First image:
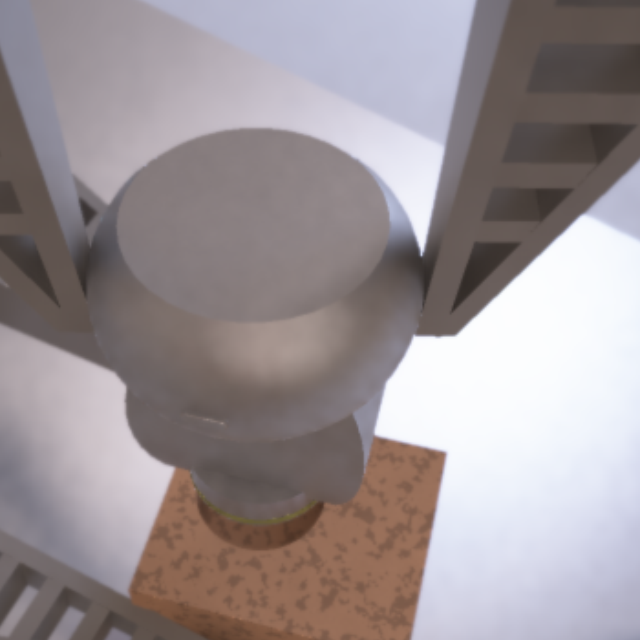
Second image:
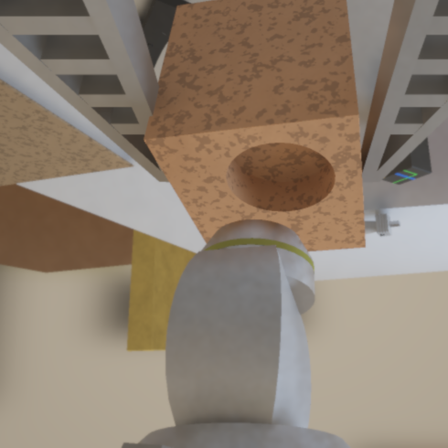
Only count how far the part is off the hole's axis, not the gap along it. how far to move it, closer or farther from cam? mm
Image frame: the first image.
farther, 5 mm
